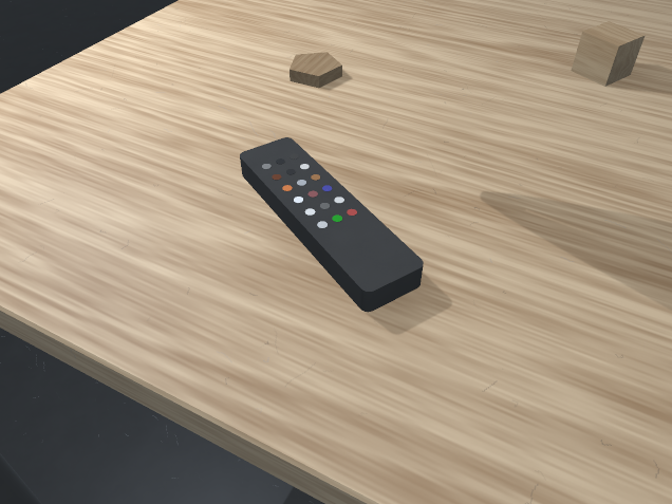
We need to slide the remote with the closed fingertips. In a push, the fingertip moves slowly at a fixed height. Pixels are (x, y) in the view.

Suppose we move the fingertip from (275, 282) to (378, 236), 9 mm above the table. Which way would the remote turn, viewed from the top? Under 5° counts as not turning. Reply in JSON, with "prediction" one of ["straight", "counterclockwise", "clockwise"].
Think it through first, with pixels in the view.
In the view, it goes mostly right.
The center of mass is at (322, 213).
The push's line passes below the center of mass.
Pushing right, below the center of mass, turns it counterclockwise.
Answer: {"prediction": "counterclockwise"}
